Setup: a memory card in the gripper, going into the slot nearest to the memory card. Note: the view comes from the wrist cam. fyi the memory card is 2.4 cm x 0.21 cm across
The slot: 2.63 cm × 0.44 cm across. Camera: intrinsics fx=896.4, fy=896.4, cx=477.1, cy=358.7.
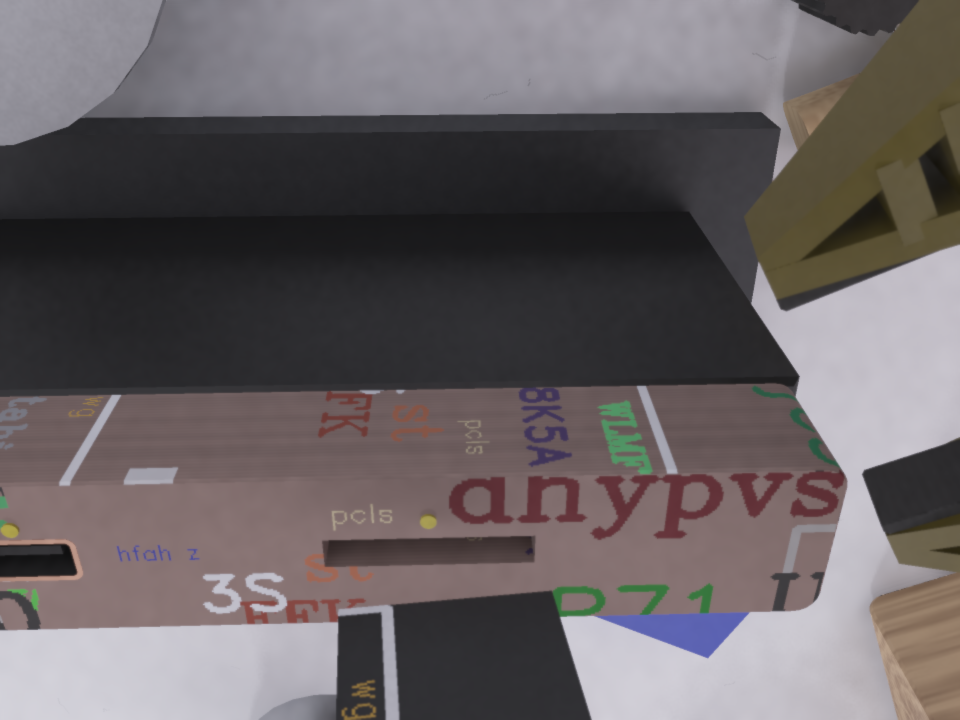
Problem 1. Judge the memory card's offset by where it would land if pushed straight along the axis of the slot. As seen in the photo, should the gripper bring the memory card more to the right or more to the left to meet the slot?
It should bring it more to the left.
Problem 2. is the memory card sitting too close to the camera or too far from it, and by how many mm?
too close to the camera, 1.9 mm
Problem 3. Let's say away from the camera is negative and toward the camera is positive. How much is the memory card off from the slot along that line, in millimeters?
+1.9 mm
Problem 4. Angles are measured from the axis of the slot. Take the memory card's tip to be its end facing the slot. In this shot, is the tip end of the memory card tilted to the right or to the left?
It's tilted to the left.
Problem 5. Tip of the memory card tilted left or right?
Left
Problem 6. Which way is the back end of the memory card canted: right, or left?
It's canted right.
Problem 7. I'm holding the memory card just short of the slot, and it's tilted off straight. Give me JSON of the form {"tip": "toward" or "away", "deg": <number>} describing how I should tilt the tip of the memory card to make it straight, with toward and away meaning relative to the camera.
{"tip": "toward", "deg": 5}
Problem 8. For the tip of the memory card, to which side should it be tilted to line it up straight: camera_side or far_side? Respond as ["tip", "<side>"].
["tip", "camera_side"]
